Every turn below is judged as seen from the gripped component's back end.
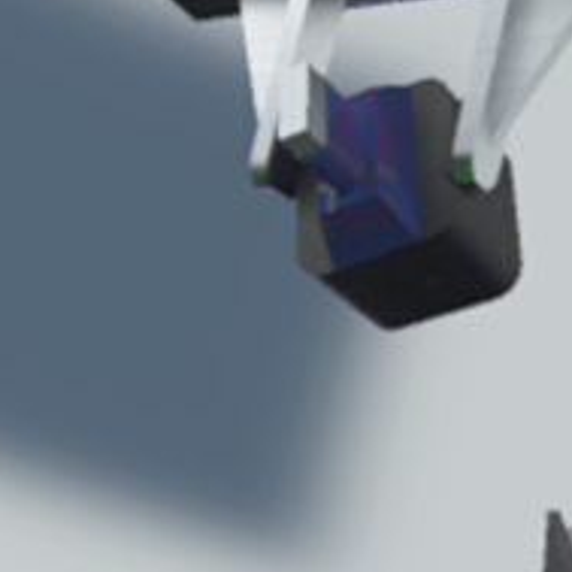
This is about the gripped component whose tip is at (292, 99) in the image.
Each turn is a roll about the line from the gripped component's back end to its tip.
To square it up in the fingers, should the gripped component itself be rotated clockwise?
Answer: No

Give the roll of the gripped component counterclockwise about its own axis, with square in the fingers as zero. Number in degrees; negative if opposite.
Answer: -19.0
